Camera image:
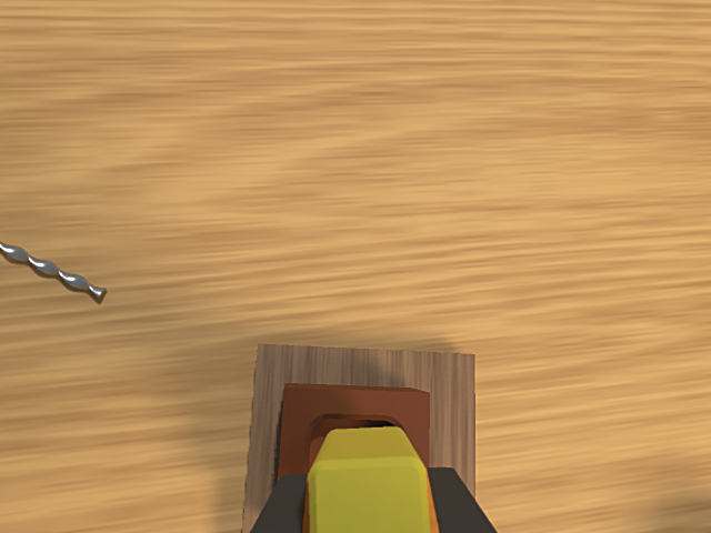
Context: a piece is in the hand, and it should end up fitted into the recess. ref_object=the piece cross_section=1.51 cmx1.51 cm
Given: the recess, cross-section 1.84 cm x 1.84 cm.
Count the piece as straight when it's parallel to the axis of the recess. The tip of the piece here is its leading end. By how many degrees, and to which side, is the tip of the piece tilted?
8° to the right

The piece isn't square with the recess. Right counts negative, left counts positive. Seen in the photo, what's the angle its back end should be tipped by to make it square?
-8°

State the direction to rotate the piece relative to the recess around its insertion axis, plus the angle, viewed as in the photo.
clockwise, 5°

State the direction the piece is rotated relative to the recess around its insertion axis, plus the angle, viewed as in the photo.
counterclockwise, 5°

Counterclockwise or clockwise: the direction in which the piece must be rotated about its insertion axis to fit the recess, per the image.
clockwise

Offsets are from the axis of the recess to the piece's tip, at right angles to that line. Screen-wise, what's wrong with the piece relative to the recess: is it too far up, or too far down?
It's too far up on the screen.

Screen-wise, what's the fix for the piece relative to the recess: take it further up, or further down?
Take it further down on the screen.

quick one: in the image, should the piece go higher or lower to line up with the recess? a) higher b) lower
b

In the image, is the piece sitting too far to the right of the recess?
Yes

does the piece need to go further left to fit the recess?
yes

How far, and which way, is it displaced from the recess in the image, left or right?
1.3 mm right
